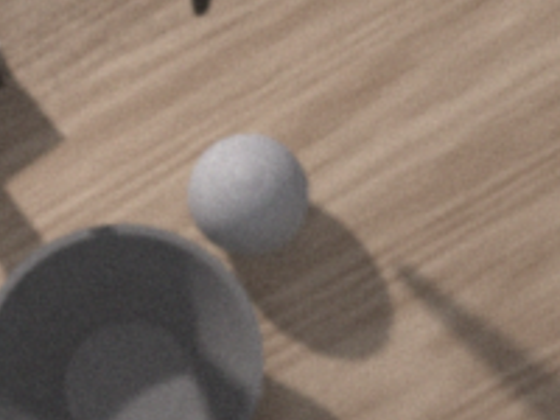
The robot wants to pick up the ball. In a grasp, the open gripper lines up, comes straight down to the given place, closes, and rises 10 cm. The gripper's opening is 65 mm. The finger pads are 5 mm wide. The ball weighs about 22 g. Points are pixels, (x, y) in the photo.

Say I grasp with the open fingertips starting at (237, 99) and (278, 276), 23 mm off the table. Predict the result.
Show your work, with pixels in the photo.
Way in: clear.
The fingers overlap it by 19 mm from their tips.
Width at the pads: 39 mm
Once gripped, the pads press on it about 15° from head-on.
Weight: about 22 g
Center of mass: (248, 195), 4 mm horizontally from the middle of where it's gripped
The pads can hold that.
Answer: It's held firmly, and lifts cleanly.
